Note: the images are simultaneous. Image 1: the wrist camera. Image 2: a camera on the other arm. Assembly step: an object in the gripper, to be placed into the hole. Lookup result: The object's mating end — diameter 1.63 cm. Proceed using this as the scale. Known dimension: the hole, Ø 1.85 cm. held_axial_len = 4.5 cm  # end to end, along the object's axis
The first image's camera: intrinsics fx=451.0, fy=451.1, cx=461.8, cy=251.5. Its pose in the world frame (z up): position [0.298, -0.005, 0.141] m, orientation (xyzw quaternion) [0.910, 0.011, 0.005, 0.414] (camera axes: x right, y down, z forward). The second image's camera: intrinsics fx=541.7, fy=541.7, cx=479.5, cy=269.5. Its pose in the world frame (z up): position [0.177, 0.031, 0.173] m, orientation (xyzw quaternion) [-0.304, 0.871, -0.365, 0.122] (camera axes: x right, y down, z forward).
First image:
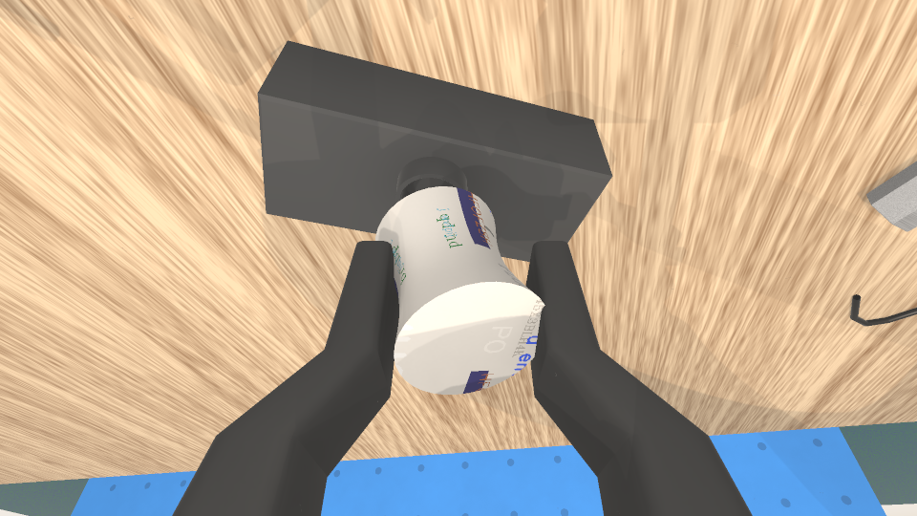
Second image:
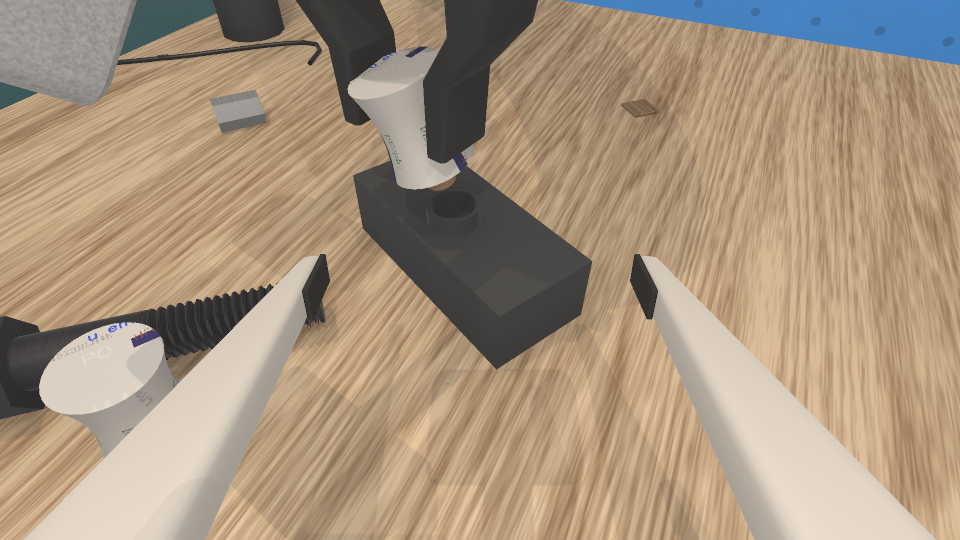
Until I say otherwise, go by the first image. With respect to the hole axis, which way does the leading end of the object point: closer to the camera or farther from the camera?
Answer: farther
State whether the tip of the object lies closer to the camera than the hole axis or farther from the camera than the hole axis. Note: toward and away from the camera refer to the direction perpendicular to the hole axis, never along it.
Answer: closer
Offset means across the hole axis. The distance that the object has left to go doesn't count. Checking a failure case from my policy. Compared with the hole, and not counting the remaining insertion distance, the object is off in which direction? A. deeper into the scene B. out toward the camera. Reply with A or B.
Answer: B
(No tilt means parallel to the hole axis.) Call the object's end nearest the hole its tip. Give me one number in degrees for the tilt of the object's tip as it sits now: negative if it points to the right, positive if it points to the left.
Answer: +13°
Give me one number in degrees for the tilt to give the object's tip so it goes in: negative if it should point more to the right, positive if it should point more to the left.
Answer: -13°
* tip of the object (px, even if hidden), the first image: [429, 220]
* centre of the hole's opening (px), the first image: [431, 202]
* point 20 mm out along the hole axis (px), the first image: [428, 252]
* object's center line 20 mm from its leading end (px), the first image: [445, 265]
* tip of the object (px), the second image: [442, 181]
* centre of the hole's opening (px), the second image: [453, 203]
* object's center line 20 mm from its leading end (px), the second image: [422, 137]
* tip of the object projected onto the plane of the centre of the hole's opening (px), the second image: [443, 209]
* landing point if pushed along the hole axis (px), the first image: [431, 188]
